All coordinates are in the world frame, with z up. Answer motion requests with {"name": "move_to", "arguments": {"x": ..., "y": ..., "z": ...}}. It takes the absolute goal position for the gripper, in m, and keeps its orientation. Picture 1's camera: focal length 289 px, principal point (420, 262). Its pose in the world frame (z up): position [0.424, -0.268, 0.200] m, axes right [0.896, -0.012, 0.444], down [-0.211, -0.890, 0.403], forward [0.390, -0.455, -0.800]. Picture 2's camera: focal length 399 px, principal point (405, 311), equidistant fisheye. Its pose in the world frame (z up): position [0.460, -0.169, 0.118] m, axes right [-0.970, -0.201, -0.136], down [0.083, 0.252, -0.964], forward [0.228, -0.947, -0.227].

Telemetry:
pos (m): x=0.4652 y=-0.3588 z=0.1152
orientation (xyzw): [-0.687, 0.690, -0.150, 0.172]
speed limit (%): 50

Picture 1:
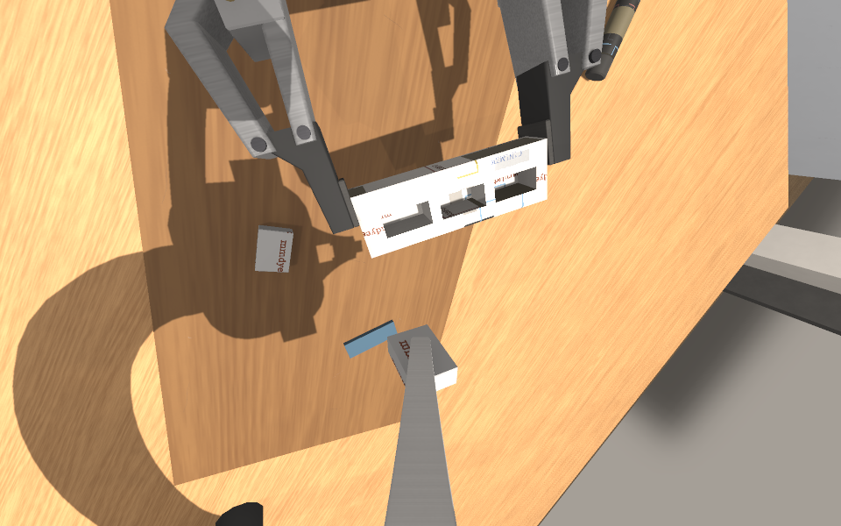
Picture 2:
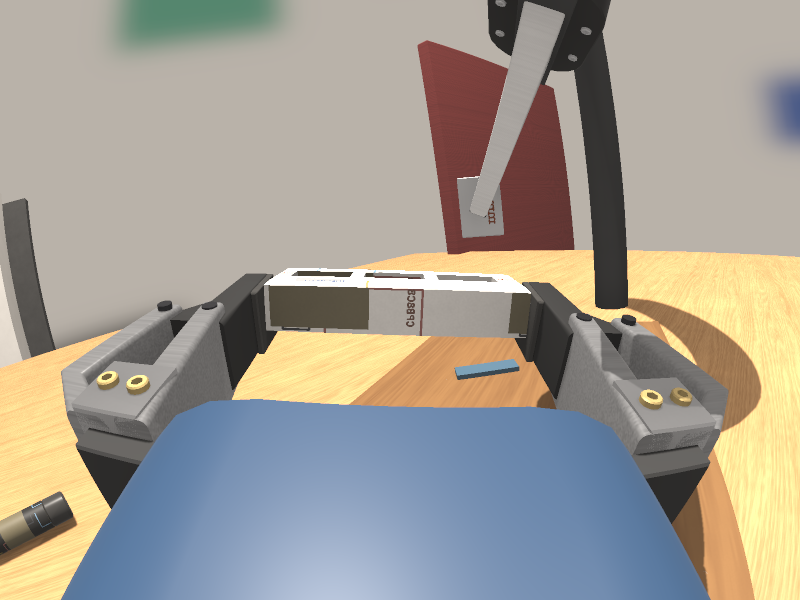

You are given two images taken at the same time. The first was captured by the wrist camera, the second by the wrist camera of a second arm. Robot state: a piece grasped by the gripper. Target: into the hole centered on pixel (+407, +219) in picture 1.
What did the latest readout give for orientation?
[-0.687, 0.690, -0.150, 0.172]

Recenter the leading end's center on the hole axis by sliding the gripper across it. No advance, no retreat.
{"name": "move_to", "arguments": {"x": 0.4698, "y": -0.3070, "z": 0.1160}}

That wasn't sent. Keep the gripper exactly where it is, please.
{"name": "move_to", "arguments": {"x": 0.4652, "y": -0.3588, "z": 0.1152}}
